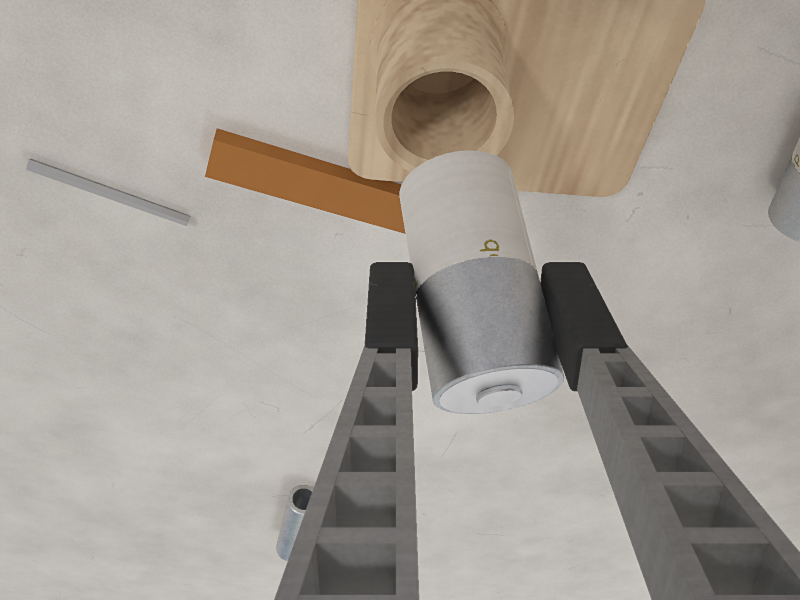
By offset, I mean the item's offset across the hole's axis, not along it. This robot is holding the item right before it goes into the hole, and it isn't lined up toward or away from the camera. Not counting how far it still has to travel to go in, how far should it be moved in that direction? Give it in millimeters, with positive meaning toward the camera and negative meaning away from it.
-0.9 mm
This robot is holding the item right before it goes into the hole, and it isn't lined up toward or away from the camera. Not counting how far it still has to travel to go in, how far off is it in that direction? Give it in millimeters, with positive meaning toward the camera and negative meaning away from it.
+0.9 mm
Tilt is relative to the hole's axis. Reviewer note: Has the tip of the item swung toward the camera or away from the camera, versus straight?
The tip has swung 15° toward the camera.
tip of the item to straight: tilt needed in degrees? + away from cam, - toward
+15°
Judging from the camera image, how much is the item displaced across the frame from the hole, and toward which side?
1.5 mm toward the right
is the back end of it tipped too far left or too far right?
right
